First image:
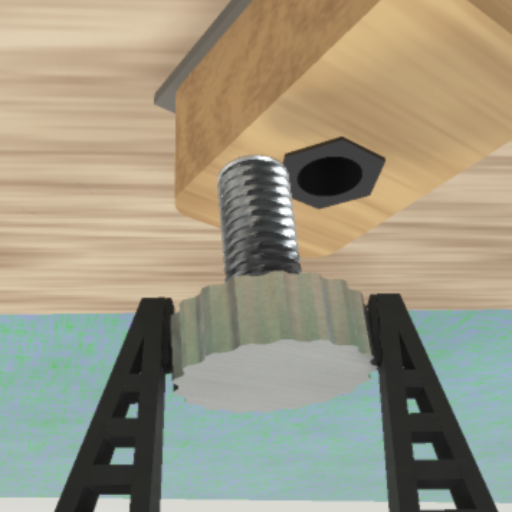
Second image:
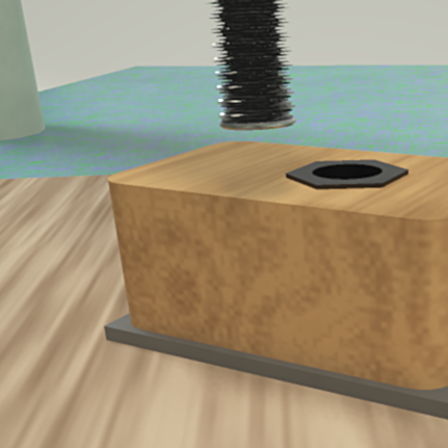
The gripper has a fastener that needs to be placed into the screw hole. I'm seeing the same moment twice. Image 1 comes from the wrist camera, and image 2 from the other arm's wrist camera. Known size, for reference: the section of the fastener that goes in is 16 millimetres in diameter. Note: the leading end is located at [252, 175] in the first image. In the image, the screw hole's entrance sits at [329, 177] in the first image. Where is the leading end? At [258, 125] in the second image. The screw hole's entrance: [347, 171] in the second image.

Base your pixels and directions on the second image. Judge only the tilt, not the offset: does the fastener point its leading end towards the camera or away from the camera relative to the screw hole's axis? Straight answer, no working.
towards

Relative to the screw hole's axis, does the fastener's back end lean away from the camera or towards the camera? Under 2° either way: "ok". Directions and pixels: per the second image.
away

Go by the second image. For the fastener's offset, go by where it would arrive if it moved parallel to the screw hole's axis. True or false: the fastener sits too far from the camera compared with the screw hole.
False

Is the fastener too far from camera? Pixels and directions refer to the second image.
No

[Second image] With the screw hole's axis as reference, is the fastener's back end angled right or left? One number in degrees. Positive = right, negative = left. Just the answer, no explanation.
-1

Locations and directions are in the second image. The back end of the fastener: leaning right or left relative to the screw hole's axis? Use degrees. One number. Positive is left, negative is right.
1
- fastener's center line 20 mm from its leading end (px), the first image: [261, 254]
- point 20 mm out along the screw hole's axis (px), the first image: [336, 244]
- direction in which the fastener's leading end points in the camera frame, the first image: [-0.10, -0.89, 0.44]
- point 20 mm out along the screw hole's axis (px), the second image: [345, 81]
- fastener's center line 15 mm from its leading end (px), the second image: [251, 44]
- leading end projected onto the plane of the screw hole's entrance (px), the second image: [263, 197]
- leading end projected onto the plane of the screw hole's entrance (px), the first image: [250, 123]
